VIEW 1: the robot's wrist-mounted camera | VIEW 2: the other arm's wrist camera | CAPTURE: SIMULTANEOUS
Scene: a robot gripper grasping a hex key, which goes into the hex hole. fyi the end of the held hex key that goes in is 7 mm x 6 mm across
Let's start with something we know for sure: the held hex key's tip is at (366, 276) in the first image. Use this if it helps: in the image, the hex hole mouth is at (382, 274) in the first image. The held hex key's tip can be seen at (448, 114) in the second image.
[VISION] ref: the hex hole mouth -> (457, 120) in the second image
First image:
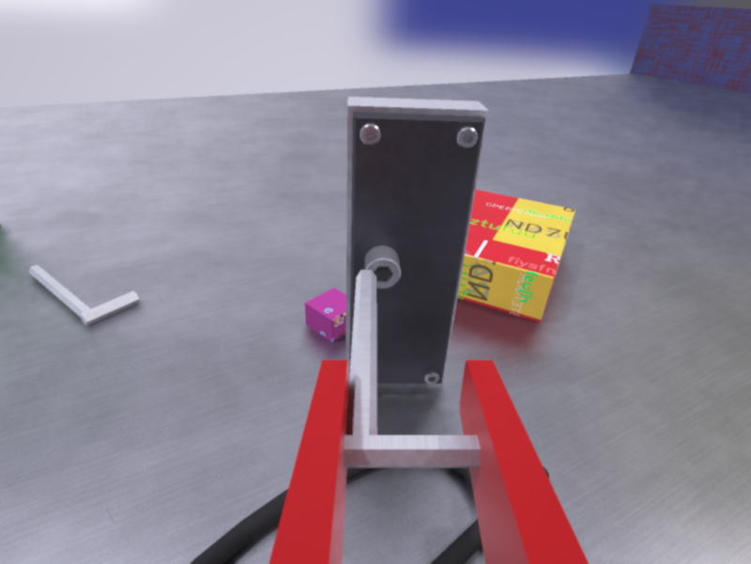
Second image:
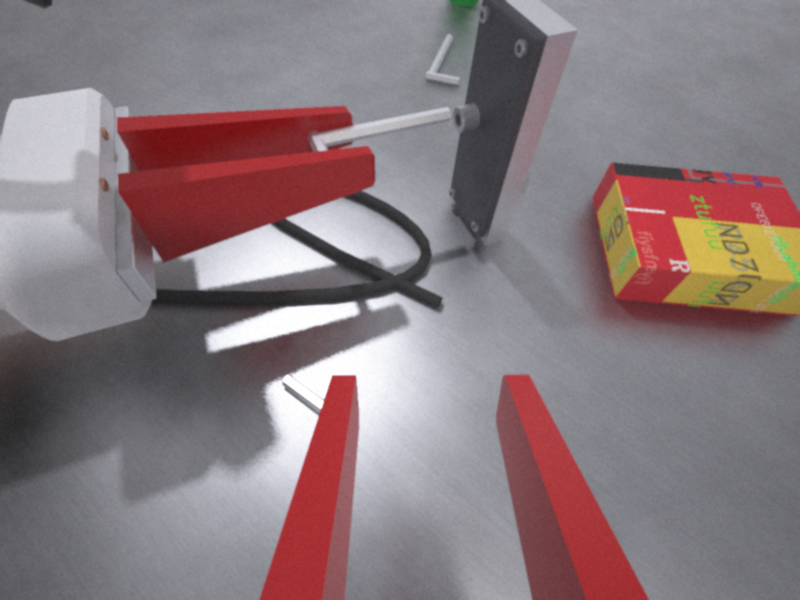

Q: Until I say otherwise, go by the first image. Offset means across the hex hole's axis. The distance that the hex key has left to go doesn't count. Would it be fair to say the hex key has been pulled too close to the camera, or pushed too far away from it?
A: pulled
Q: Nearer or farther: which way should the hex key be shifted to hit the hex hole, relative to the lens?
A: Farther
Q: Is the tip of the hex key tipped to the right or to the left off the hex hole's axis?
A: right
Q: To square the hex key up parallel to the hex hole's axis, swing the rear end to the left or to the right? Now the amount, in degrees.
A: right, 2°
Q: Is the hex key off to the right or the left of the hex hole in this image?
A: The left
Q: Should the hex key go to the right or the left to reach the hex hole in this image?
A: The right
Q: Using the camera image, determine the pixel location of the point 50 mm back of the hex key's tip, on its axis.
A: (363, 381)
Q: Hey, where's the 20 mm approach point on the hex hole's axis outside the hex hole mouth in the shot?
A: (386, 307)
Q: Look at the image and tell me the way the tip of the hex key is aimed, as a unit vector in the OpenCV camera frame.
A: [0.00, -0.54, 0.84]
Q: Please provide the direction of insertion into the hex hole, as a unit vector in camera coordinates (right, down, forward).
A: [-0.04, -0.54, 0.84]
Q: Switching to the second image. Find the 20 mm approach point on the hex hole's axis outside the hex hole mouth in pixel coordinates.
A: (422, 128)
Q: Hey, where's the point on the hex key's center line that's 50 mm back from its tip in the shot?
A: (357, 132)
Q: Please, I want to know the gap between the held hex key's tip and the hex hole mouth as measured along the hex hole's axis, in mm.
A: 2 mm
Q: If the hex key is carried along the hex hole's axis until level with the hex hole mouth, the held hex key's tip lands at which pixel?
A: (452, 113)
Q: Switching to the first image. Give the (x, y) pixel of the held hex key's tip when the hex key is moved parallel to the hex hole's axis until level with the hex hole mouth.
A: (366, 273)
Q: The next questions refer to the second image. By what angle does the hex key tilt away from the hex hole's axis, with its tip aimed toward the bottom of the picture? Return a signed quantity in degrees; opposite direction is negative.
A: 1
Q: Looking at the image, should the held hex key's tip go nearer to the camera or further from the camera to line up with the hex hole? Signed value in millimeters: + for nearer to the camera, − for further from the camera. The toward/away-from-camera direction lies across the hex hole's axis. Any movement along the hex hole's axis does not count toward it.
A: 4
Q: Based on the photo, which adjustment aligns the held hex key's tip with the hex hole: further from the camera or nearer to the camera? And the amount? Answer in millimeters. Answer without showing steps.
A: nearer, 4 mm
